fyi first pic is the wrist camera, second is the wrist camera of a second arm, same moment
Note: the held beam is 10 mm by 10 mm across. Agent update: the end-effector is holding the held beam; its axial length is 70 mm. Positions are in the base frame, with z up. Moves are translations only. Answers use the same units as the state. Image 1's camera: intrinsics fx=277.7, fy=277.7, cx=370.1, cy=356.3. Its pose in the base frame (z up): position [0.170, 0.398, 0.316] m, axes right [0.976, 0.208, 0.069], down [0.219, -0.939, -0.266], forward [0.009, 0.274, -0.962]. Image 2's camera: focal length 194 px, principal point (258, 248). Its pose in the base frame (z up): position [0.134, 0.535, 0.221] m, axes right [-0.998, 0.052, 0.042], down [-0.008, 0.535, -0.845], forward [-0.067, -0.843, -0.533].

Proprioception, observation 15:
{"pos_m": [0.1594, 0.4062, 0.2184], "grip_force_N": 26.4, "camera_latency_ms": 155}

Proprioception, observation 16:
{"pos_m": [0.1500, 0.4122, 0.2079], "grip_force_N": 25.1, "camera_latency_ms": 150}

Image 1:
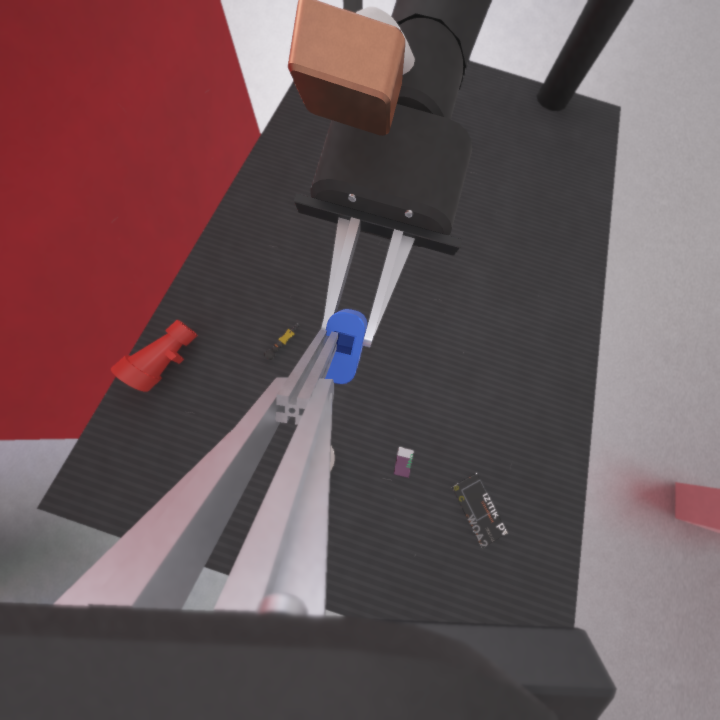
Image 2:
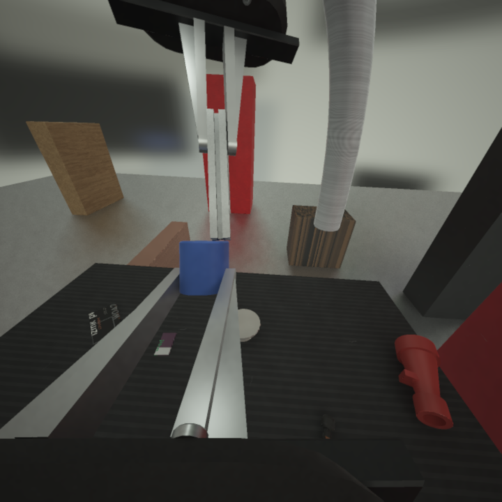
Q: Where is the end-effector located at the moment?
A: [0.1500, 0.4122, 0.2079]
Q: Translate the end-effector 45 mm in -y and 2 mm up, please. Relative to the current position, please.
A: [0.0000, -0.0450, 0.0020]
